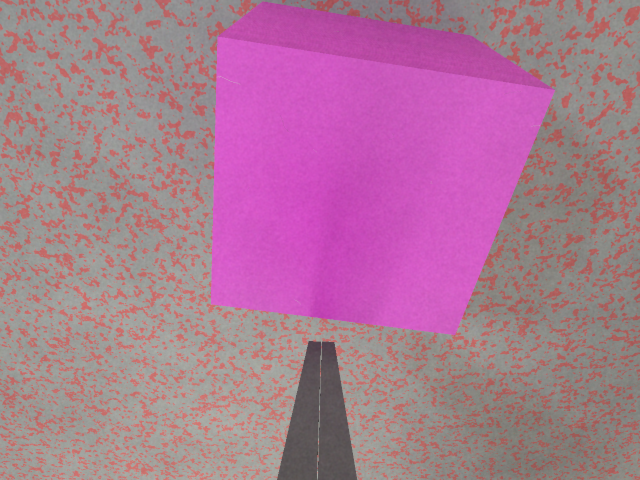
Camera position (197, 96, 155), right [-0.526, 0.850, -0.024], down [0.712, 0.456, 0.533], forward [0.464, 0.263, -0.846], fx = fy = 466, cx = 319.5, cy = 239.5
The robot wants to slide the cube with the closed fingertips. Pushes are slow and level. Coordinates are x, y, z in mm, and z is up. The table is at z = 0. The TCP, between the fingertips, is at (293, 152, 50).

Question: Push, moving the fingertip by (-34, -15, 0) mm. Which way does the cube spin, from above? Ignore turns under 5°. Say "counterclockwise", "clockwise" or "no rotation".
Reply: no rotation

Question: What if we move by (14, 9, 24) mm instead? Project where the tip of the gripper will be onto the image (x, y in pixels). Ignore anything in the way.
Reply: (319, 459)

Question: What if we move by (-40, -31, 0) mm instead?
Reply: (302, 220)

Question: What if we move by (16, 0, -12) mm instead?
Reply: (297, 360)
